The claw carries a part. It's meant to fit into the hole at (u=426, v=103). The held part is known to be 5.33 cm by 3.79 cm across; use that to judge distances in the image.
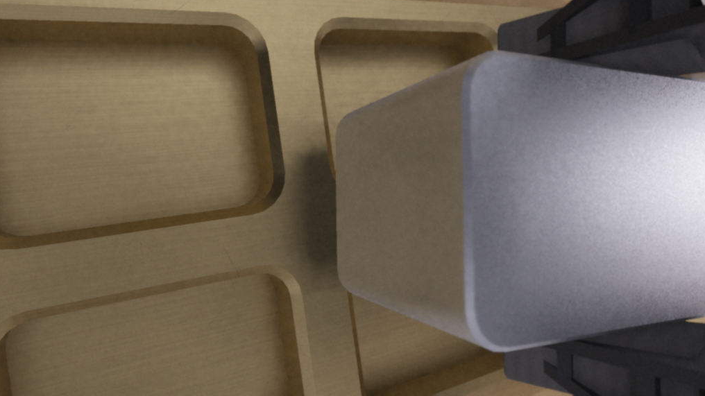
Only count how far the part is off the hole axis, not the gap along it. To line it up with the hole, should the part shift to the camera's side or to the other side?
the other side
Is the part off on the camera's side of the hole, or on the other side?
the camera's side
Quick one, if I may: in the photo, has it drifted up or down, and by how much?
Down, 23.5 mm
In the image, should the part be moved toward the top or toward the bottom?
Top
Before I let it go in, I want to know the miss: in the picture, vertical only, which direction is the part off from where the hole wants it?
Down
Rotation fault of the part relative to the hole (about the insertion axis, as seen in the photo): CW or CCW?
CW
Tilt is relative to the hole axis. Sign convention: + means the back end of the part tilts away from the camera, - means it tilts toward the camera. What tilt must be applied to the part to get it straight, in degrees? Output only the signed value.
+3
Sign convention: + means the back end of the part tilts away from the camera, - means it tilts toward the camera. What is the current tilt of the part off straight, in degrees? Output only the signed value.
-3
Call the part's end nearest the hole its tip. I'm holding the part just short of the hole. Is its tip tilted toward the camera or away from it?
Away from the camera.
